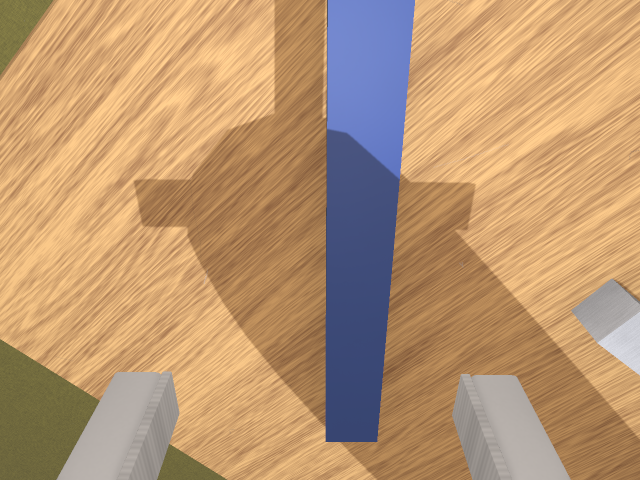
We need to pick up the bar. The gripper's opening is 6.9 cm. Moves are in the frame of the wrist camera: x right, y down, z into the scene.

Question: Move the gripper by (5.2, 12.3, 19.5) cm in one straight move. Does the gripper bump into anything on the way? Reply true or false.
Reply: false

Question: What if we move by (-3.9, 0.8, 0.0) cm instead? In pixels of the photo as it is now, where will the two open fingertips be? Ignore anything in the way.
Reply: (17, 423) and (297, 425)

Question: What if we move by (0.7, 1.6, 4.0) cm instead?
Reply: (234, 399) and (439, 401)

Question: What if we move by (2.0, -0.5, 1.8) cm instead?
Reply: (265, 354) and (505, 356)

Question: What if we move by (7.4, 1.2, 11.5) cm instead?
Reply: (397, 338) and (534, 339)
